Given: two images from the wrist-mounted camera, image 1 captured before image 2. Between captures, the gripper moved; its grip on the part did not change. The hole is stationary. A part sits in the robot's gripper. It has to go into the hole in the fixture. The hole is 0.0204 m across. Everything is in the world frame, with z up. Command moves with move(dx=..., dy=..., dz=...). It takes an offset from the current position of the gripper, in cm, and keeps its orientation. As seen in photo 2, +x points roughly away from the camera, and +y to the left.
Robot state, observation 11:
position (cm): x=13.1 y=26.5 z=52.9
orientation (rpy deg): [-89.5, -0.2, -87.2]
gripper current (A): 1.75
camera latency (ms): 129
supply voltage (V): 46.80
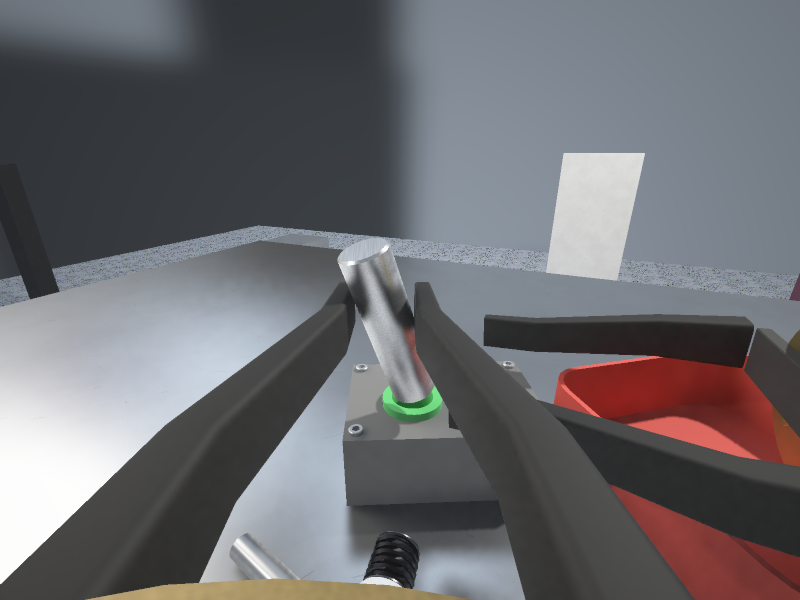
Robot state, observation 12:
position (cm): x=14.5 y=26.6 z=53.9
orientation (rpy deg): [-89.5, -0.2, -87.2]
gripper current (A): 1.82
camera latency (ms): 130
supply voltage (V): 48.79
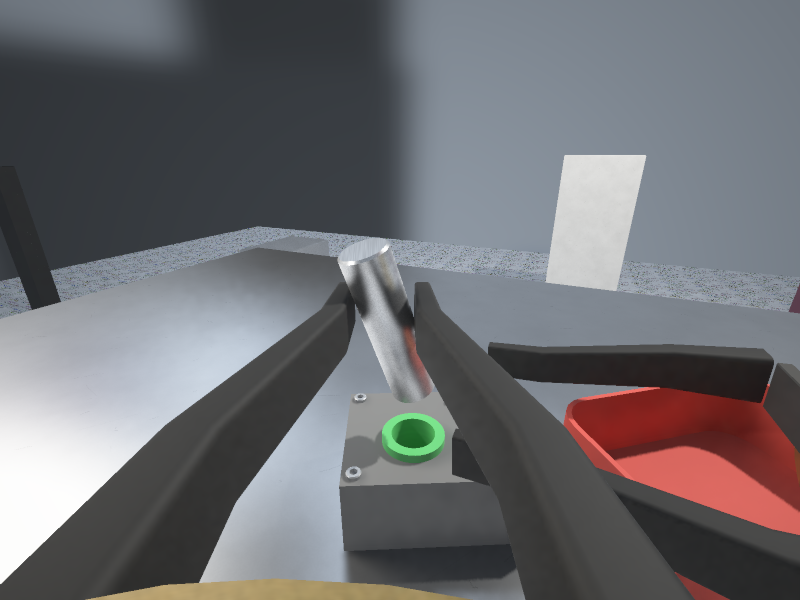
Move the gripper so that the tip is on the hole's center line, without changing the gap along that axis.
move(dx=-0.4, dy=0.0, dz=0.0)

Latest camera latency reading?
130 ms
